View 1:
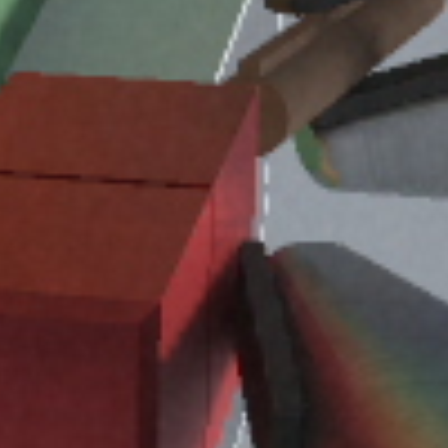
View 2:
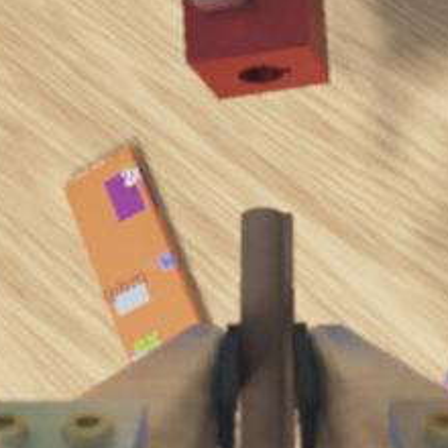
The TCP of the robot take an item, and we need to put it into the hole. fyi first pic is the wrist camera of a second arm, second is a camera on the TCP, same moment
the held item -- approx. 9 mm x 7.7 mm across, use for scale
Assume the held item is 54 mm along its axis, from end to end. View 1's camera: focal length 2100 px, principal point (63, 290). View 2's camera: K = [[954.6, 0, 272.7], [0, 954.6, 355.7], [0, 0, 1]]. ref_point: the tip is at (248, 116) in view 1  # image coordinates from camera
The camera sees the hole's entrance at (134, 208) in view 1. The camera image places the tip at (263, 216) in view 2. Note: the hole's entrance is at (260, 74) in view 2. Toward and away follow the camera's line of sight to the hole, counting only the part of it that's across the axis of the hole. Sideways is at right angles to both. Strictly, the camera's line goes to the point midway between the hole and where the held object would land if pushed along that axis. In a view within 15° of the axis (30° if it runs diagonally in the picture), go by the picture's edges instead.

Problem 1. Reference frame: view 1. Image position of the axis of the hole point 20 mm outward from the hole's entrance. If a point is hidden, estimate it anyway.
(174, 134)
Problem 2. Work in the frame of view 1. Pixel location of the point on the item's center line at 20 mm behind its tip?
(317, 64)
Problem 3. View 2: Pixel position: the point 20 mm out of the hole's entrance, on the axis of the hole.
(268, 185)
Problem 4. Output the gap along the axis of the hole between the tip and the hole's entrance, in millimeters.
26.8
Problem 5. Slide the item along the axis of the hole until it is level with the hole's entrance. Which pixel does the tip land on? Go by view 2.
(252, 63)
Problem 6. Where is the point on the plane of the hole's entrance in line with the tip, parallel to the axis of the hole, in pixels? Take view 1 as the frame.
(204, 213)
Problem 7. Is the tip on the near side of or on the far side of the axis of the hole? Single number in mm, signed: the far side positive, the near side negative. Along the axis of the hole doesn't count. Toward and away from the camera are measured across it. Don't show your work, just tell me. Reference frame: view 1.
-2.3
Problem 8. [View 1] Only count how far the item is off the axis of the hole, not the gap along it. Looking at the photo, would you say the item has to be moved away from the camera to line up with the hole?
Yes
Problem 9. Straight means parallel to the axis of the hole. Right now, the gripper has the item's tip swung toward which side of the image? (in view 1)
Left
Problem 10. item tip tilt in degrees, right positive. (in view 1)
-11.8
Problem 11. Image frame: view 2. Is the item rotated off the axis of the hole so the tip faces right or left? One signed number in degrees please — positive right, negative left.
3.3
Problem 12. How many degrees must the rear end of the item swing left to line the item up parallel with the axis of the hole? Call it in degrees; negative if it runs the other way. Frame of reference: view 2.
-3.3
